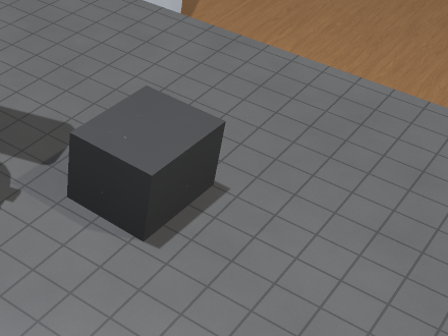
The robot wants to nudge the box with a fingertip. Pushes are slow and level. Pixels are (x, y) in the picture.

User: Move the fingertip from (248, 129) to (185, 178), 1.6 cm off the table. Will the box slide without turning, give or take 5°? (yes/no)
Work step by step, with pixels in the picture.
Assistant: In the picture, it goes mostly left.
The center of mass is at (144, 159). Projected to the push's height, it's at (144, 166).
The push's line passes below the center of mass.
Pushing left, below the center of mass, turns it clockwise.
Answer: no
